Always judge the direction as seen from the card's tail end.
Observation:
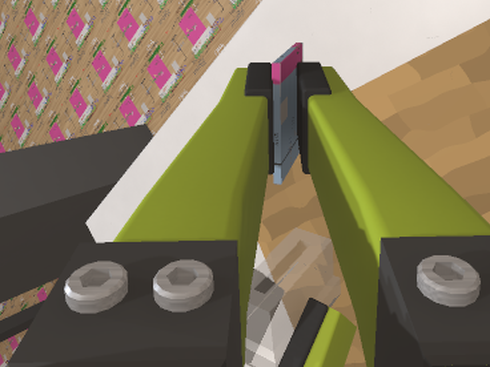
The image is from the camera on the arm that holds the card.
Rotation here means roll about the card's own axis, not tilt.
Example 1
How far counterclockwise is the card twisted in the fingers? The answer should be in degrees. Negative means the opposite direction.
-17
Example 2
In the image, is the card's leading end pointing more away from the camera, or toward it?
Away
